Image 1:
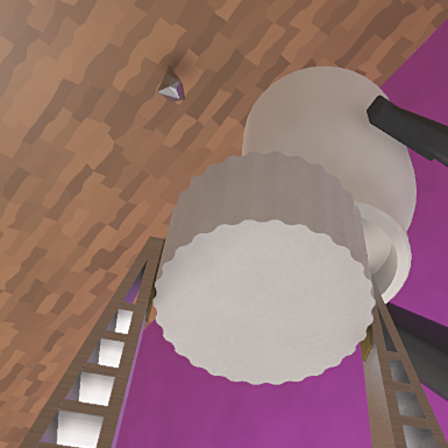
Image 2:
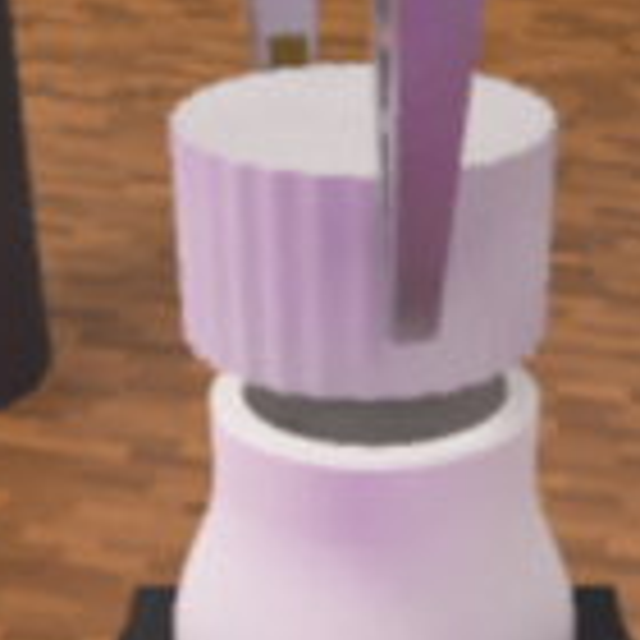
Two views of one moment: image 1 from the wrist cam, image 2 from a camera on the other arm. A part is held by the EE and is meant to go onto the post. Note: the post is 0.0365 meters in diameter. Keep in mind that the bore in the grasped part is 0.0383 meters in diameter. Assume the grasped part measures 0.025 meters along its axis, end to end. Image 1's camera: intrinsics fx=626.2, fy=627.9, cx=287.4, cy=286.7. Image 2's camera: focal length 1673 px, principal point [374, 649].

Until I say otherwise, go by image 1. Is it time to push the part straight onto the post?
Not yet. Move the part 1.52 cm to the right and 0.94 cm further from the camera. Then guide it straight on.
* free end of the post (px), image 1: [333, 267]
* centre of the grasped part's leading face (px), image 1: [266, 237]
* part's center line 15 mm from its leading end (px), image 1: [265, 280]
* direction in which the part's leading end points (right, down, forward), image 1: [-0.01, -0.65, 0.76]
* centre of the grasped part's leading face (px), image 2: [364, 322]
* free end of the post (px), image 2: [374, 386]
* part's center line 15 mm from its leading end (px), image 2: [363, 199]
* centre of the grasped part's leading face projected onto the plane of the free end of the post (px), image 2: [364, 324]
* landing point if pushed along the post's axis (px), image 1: [266, 237]

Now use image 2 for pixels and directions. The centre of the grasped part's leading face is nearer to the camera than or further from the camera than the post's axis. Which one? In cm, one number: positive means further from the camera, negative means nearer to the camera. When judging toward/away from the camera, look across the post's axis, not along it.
1.78
